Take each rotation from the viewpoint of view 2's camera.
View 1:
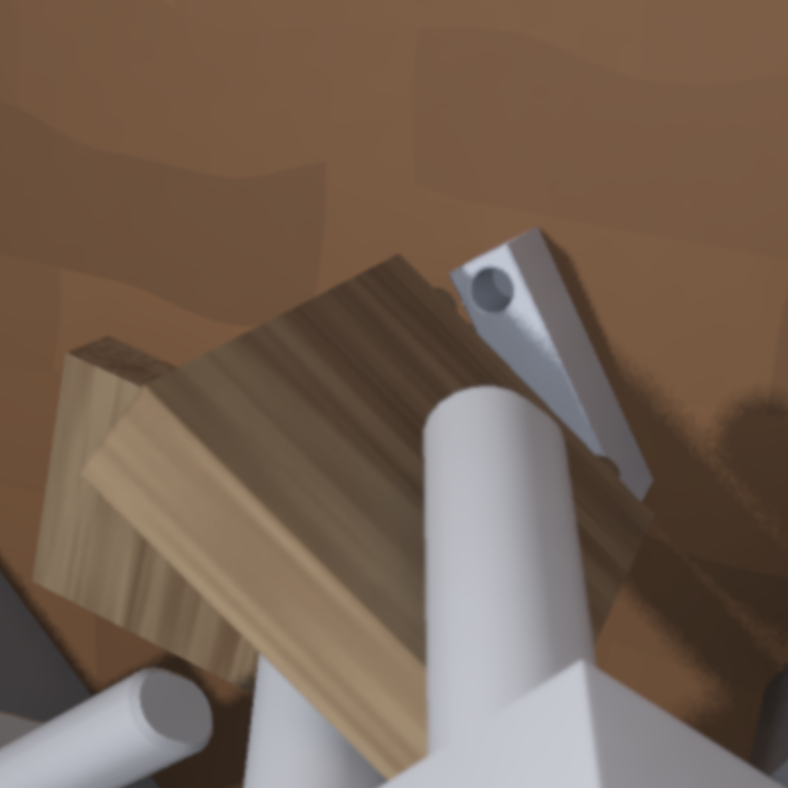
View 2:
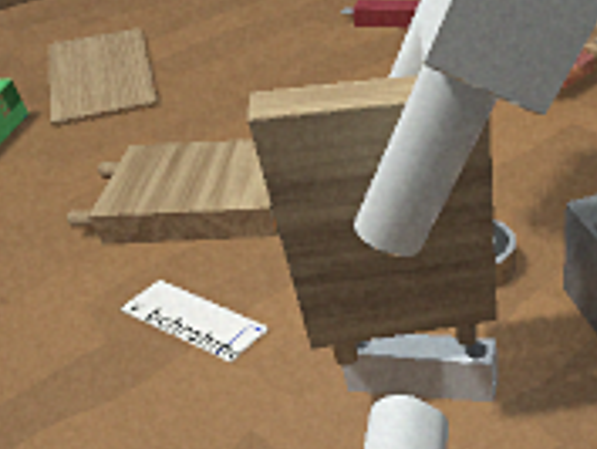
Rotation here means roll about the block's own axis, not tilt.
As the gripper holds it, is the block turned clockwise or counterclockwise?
counterclockwise
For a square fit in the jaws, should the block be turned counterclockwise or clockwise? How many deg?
clockwise, 4 deg
